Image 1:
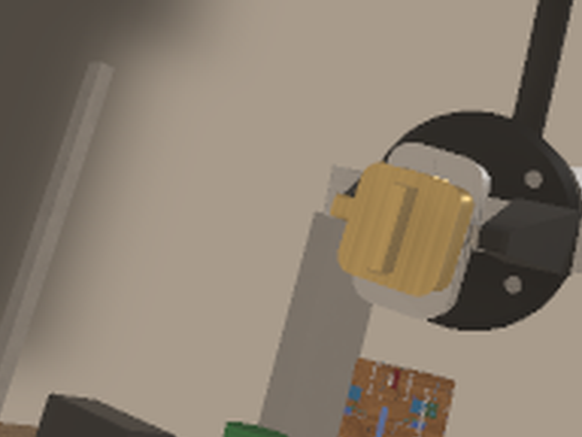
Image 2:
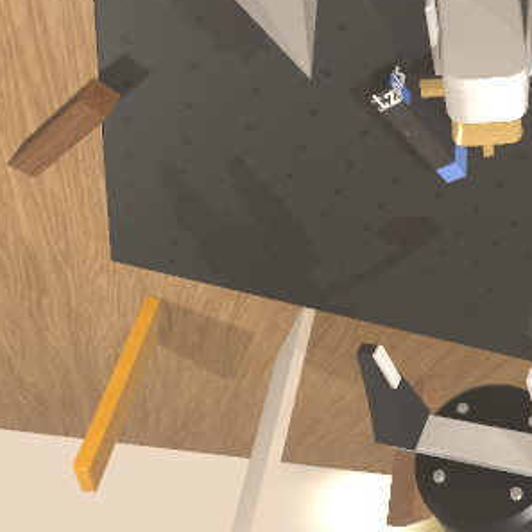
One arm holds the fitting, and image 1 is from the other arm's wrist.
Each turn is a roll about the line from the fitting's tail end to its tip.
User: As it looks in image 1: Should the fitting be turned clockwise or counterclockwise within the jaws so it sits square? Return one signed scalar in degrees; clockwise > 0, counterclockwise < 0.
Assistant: -6
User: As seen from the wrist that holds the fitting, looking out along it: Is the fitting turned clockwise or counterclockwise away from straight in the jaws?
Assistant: Counterclockwise
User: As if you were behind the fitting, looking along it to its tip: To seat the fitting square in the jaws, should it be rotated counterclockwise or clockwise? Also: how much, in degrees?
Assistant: Clockwise, 6°
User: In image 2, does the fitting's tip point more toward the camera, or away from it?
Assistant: Away
